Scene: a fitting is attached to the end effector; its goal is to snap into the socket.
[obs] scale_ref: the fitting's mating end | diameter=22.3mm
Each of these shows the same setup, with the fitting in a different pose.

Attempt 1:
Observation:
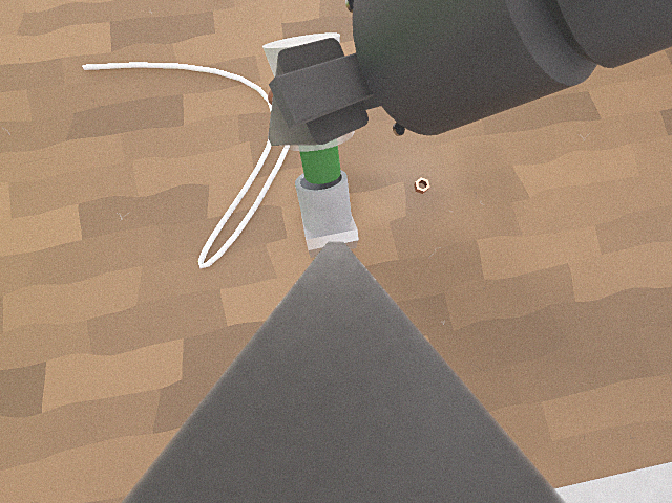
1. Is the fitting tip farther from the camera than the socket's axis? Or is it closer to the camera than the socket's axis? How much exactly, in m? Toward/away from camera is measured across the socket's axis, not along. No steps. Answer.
Farther, 0.001 m

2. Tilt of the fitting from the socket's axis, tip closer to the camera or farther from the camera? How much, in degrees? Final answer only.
0 degrees

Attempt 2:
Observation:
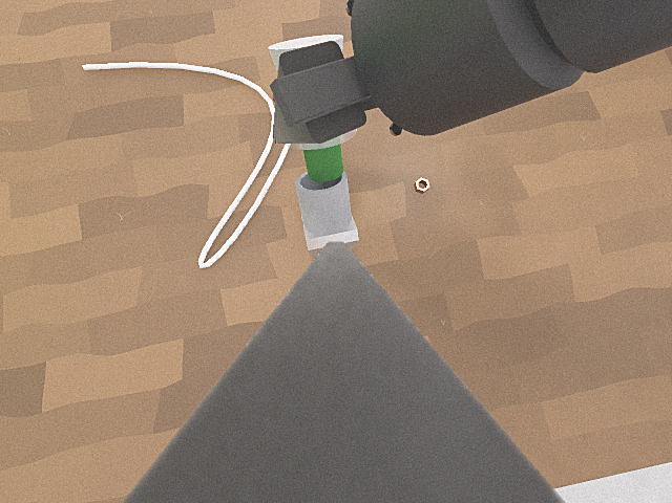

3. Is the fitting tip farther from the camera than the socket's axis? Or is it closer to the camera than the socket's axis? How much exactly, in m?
Farther, 0.006 m

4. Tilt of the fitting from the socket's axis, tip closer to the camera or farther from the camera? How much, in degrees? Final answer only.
0 degrees

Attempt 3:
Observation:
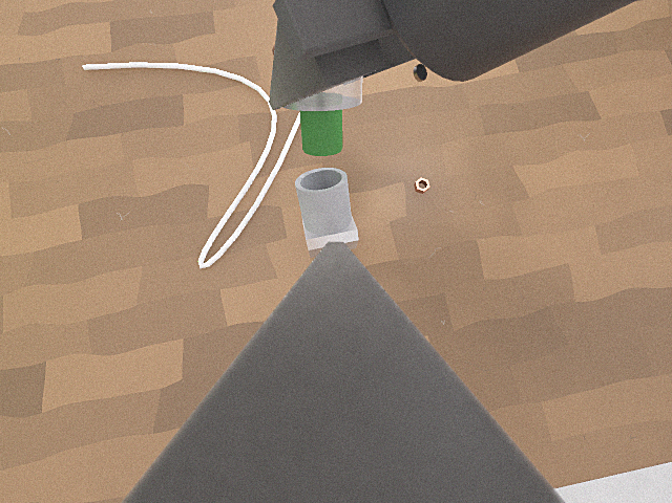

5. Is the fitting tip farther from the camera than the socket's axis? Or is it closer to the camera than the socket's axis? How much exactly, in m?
Closer, 0.005 m

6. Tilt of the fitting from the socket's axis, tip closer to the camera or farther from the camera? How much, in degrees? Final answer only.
Closer, 4 degrees

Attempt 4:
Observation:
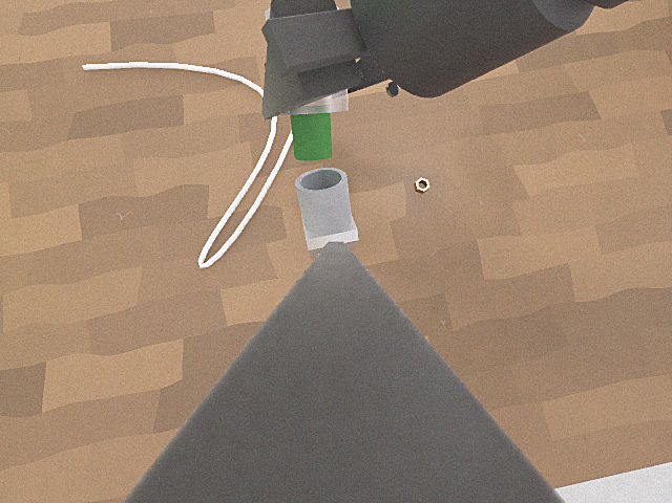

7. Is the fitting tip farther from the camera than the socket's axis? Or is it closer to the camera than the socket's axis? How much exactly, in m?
Farther, 0.002 m

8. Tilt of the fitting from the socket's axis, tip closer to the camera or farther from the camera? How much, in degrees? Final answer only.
Closer, 13 degrees

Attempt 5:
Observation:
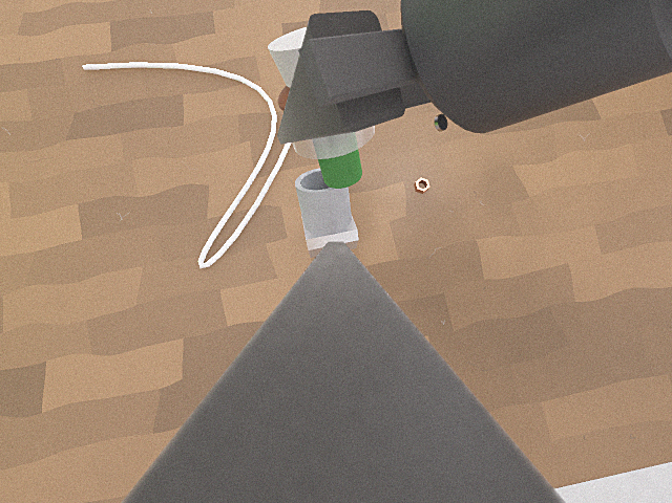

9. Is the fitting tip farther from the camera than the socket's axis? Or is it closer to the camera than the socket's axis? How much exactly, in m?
Closer, 0.013 m

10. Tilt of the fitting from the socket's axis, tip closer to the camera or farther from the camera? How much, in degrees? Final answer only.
Farther, 5 degrees

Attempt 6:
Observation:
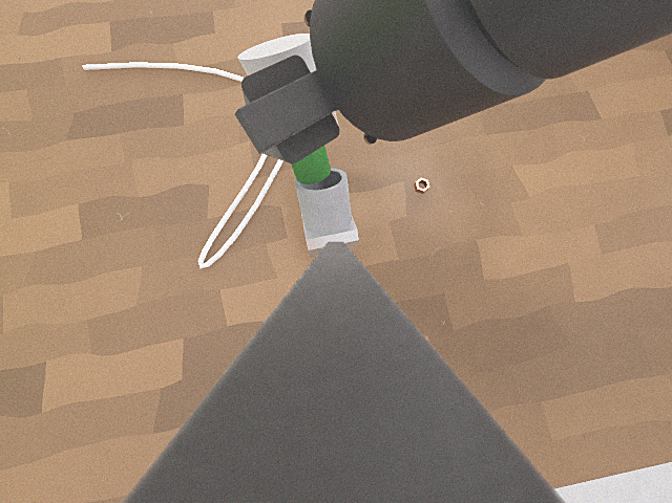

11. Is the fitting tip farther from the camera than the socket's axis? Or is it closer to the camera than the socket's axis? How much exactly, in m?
Farther, 0.005 m

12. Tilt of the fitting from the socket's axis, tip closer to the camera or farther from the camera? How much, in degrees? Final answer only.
Farther, 3 degrees

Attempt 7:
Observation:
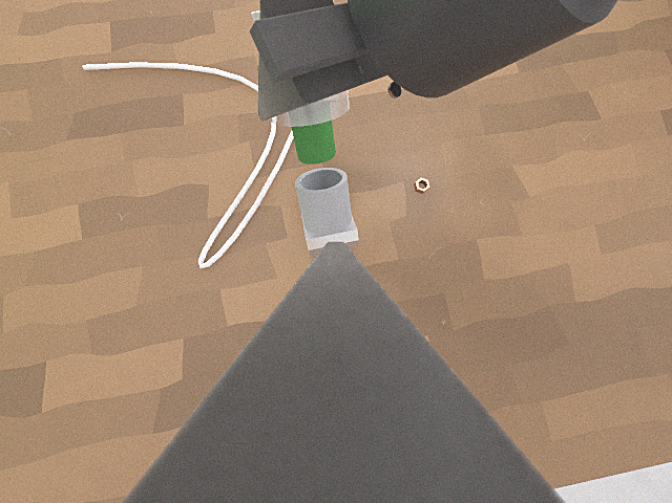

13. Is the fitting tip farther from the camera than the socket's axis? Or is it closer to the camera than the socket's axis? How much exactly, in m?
0.000 m

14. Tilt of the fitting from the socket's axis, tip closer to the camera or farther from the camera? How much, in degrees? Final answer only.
0 degrees

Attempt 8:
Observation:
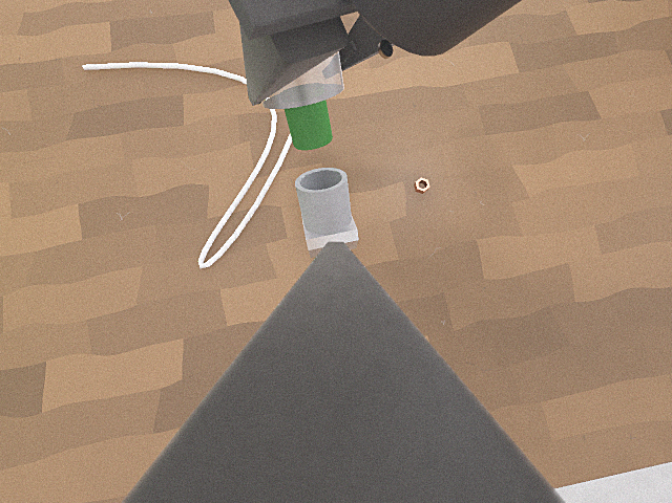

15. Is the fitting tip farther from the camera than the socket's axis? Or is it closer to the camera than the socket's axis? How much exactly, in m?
Closer, 0.002 m

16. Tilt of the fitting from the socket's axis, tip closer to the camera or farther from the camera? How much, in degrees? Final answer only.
Closer, 1 degree
